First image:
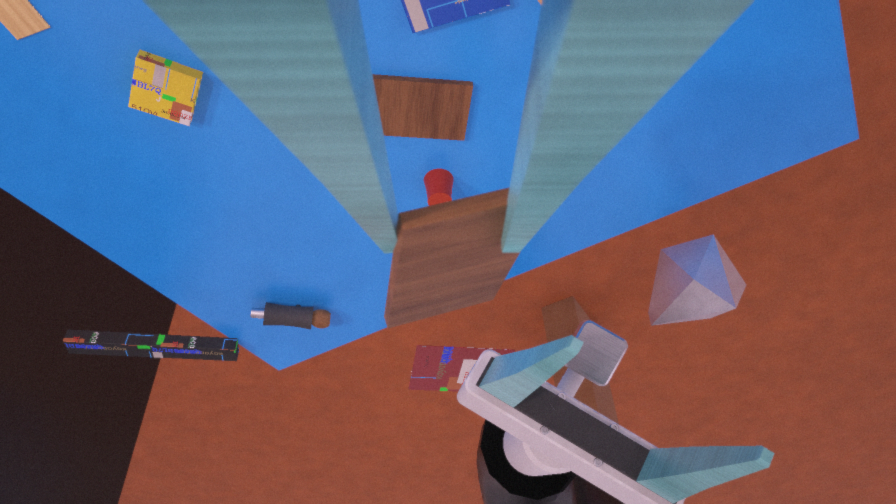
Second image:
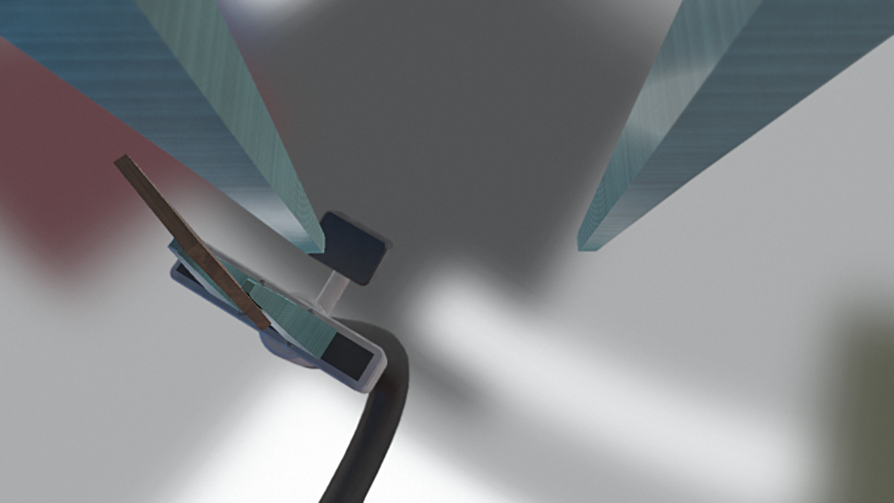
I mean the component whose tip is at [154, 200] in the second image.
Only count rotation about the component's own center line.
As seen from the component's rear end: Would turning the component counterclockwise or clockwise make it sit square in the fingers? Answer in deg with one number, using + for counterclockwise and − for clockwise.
-18

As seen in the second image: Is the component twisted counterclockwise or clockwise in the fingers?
clockwise

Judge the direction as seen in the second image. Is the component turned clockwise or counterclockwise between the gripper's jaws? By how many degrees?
18° clockwise
